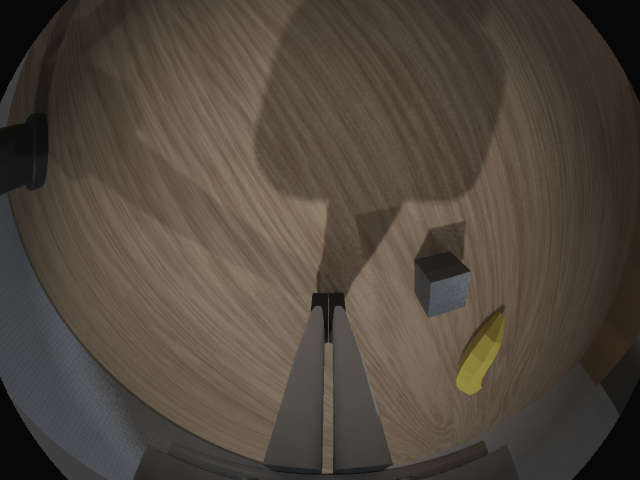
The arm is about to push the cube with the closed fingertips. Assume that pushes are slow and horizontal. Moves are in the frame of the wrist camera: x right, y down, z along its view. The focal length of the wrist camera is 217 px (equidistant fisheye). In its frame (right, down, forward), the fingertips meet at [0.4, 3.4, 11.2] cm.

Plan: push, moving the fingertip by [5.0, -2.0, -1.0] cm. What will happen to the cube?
It slides, and turns clockwise by about 20° (seen from above).

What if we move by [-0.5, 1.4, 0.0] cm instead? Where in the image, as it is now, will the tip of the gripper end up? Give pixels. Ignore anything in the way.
[318, 328]
